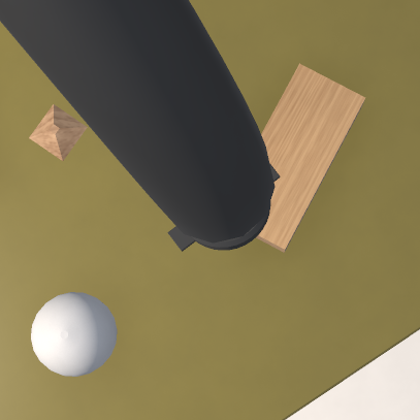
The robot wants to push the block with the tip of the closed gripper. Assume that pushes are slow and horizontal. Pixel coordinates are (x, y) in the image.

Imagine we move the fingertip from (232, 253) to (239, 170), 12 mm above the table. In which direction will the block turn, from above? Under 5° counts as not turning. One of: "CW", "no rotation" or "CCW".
CW
